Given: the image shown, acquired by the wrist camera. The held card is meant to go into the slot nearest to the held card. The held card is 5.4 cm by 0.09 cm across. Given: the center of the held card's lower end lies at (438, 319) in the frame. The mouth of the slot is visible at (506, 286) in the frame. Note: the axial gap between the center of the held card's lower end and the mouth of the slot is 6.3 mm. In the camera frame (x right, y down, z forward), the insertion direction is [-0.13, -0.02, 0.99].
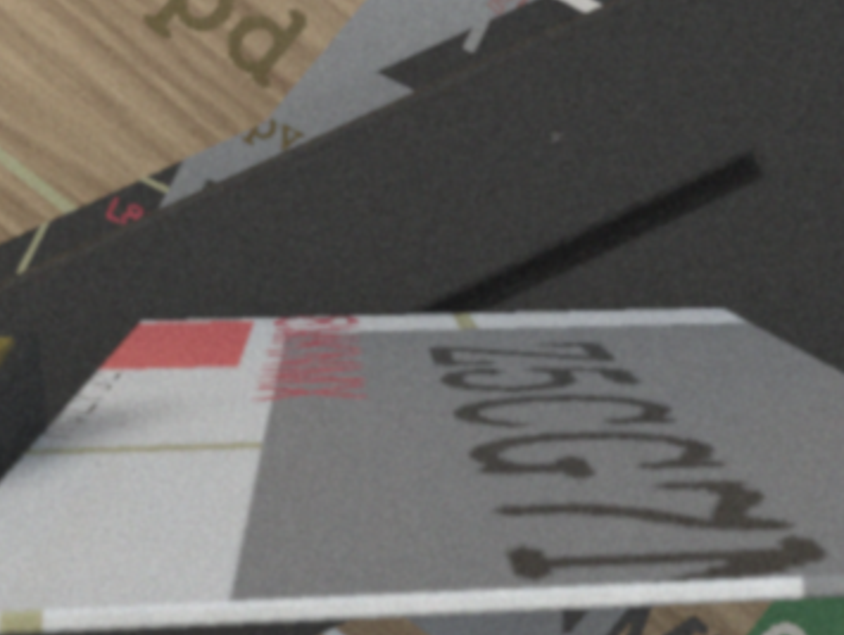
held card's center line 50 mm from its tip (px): (488, 425)
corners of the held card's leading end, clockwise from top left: (157, 320), (707, 308), (707, 318), (157, 330)
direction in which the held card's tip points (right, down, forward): [-0.13, -0.02, 0.99]
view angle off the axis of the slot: 9°
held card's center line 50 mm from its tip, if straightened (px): (488, 425)
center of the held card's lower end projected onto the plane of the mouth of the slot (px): (434, 310)
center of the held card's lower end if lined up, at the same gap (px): (513, 293)
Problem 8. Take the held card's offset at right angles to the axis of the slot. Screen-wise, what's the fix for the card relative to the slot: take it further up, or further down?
Take it further up on the screen.
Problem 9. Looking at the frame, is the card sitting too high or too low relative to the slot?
Too low
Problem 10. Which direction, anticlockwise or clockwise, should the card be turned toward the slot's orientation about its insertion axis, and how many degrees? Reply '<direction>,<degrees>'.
anticlockwise,24
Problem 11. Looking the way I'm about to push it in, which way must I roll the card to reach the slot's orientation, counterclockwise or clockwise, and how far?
Counterclockwise, 24°.
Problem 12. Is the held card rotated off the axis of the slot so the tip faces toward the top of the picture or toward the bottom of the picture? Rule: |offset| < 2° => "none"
none
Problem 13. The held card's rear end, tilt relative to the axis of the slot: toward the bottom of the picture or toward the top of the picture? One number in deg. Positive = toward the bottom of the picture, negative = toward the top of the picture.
0
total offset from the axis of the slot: 7.4 mm
